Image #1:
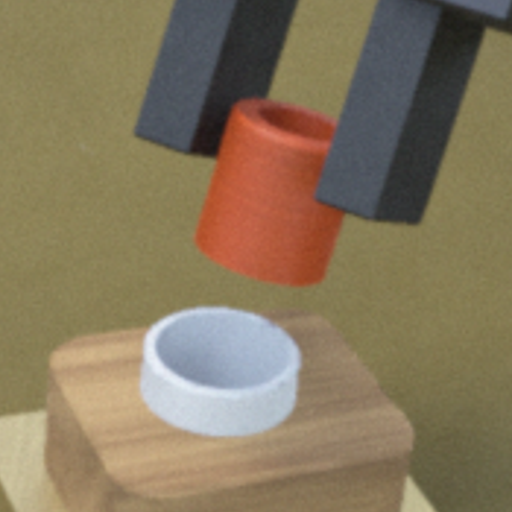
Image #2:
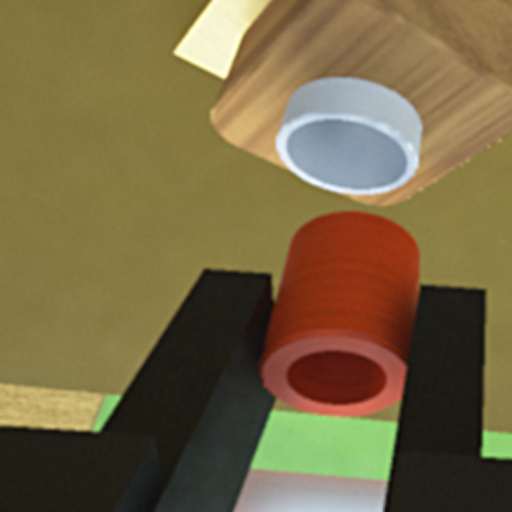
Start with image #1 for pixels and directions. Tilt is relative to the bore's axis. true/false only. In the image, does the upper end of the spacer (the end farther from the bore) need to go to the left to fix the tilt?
true
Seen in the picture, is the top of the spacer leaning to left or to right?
right
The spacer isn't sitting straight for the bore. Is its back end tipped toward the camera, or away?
Away
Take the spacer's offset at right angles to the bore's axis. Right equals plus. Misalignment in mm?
4 mm
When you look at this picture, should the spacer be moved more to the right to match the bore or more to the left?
left
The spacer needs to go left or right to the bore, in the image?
Left
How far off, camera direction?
2 mm too close to the camera.
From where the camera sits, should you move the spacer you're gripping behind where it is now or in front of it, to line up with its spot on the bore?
Behind
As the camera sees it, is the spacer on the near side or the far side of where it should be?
the near side
